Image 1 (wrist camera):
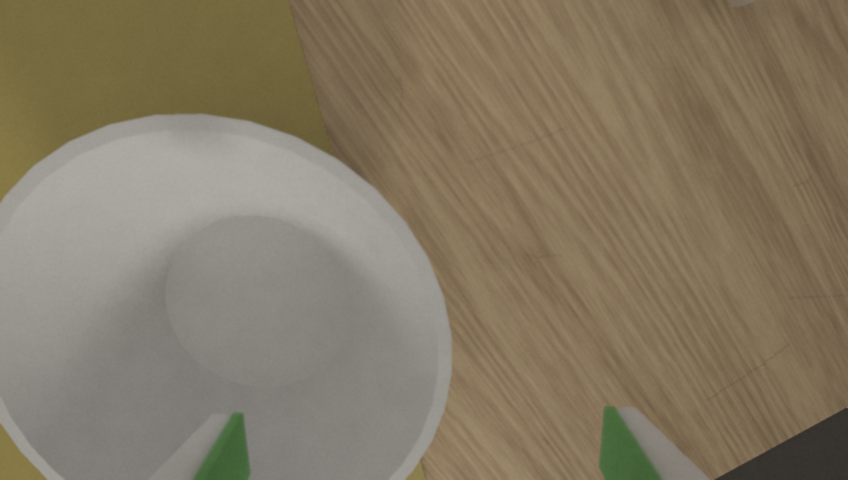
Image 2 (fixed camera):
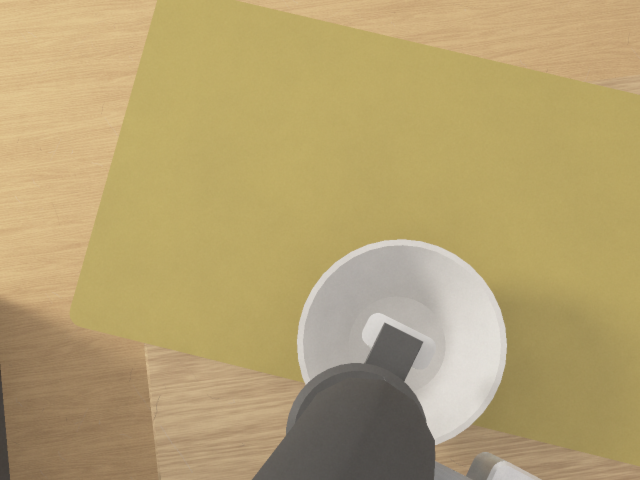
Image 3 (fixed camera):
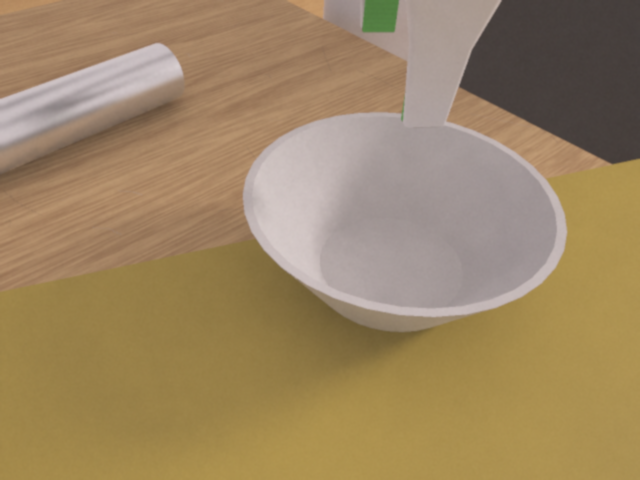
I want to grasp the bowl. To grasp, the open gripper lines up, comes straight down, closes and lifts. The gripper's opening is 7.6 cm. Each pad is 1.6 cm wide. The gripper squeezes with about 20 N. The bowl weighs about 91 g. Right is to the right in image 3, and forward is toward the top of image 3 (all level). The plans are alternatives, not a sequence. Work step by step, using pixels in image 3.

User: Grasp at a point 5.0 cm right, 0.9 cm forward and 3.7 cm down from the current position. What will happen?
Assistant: Open fingertips: [465, 98] and [519, 187]
Their height above the table: 2.8 cm
Way in: a finger hits the bowl at [530, 166].
Answer: A finger hits the bowl on the way in.

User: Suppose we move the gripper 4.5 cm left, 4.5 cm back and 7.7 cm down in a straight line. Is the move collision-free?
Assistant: Path of the gripper's tip: [397, 71] to [283, 269]
Height above the table: 6.5 cm to -1.2 cm
After 6.7 cm, a finger hits the bowl at [316, 277].
Answer: No.
